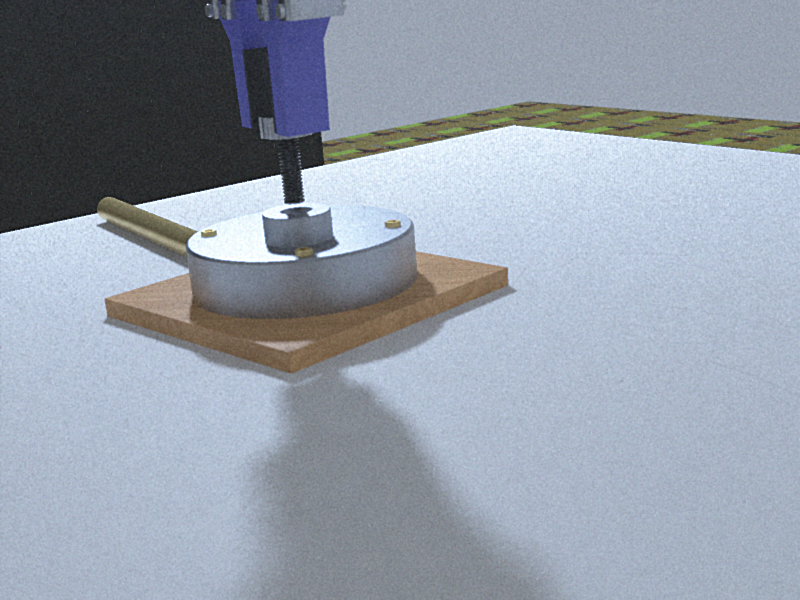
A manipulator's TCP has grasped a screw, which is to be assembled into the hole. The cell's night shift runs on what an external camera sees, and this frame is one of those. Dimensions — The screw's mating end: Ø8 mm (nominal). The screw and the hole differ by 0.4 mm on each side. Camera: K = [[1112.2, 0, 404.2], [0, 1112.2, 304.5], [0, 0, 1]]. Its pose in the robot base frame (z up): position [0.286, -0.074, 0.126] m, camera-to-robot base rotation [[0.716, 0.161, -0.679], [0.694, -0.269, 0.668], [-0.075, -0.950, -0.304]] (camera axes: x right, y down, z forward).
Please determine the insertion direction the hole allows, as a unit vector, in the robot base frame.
[0.00, 0.00, -1.00]
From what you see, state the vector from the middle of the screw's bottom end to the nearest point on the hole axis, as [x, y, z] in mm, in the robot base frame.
[0.1, 0.4, 0.0]
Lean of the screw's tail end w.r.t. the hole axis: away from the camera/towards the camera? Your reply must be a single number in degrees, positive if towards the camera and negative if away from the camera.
0
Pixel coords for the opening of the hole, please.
(296, 210)
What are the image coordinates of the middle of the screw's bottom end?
(294, 202)
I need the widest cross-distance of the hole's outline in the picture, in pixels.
24
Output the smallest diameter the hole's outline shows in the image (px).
5
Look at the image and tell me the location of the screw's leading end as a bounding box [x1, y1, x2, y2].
[283, 200, 304, 204]
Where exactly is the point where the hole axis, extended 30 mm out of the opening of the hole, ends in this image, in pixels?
(287, 128)
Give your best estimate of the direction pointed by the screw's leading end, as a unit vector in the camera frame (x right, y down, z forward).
[0.07, 0.95, 0.30]
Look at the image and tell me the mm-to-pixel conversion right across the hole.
2.8
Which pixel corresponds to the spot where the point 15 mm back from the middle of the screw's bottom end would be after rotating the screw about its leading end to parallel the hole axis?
(290, 161)
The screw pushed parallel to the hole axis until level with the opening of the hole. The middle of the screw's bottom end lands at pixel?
(295, 210)
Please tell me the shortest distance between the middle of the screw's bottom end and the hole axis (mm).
0.4
